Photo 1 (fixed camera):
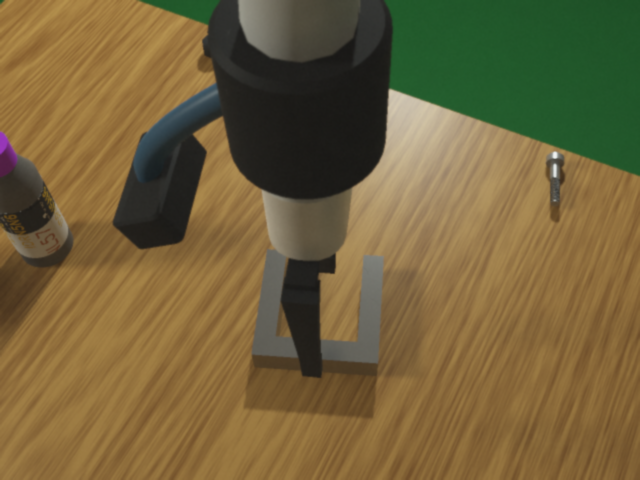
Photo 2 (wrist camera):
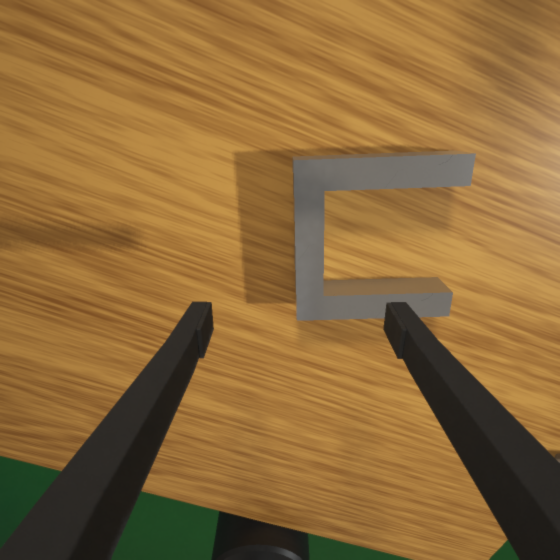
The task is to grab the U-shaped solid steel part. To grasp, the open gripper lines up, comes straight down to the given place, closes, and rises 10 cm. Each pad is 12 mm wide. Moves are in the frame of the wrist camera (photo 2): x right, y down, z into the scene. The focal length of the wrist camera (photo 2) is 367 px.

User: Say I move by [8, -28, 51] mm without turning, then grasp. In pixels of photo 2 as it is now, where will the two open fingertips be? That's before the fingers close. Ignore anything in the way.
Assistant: [246, 253] and [372, 253]

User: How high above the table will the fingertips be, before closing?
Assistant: 31 mm

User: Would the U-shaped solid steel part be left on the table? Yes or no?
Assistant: Yes
